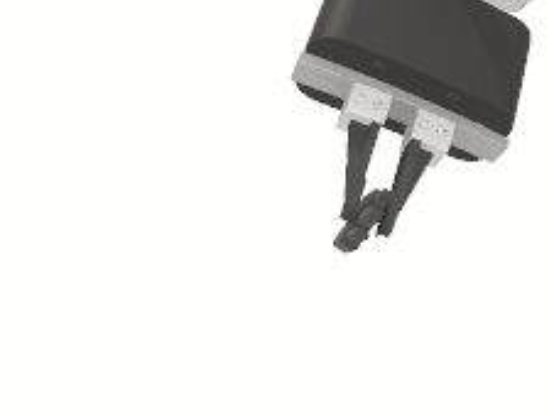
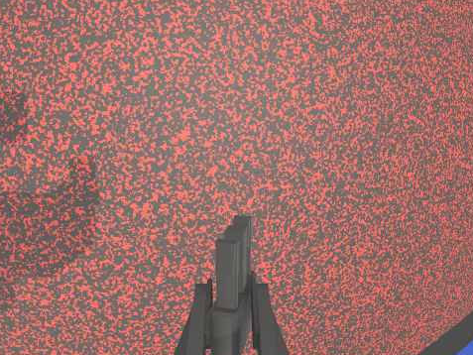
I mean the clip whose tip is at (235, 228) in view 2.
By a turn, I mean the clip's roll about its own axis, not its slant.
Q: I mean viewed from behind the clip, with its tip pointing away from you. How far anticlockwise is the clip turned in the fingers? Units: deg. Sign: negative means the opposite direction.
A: 13

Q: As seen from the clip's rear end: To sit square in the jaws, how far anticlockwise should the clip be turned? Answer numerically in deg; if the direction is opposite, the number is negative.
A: -13

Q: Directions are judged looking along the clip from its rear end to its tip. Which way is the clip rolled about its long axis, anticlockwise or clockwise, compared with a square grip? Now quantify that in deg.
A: anticlockwise, 13 degrees

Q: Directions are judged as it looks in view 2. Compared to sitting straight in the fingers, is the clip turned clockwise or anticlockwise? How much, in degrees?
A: clockwise, 13 degrees
